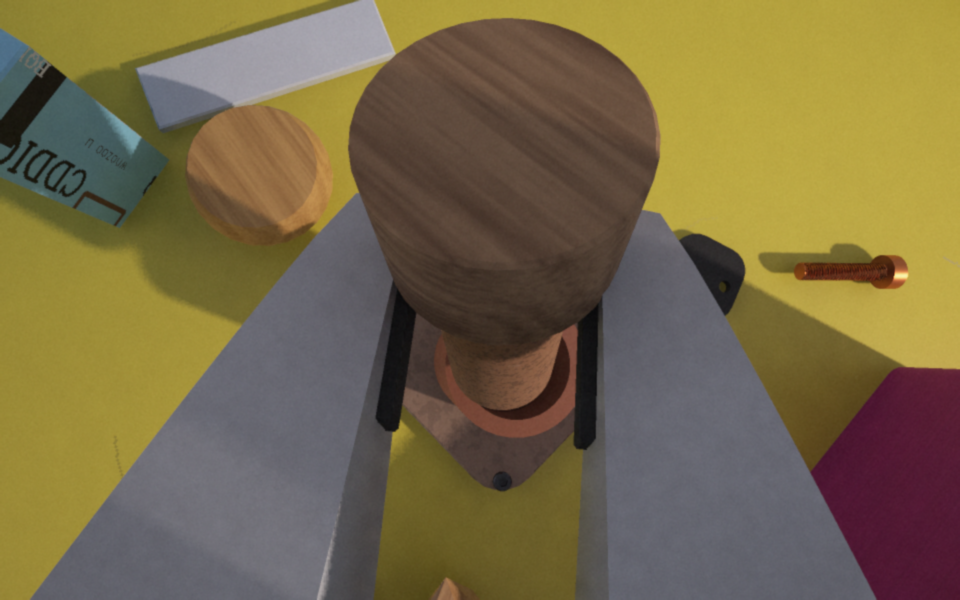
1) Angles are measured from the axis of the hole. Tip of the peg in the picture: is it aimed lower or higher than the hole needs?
lower

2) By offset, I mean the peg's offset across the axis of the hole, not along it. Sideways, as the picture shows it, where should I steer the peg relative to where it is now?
Further right

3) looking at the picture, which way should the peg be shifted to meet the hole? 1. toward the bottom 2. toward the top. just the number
1

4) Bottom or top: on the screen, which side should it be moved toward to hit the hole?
bottom

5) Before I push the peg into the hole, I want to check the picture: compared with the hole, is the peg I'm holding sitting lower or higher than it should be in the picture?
higher

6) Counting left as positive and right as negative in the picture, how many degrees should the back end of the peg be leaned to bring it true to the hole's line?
-9°
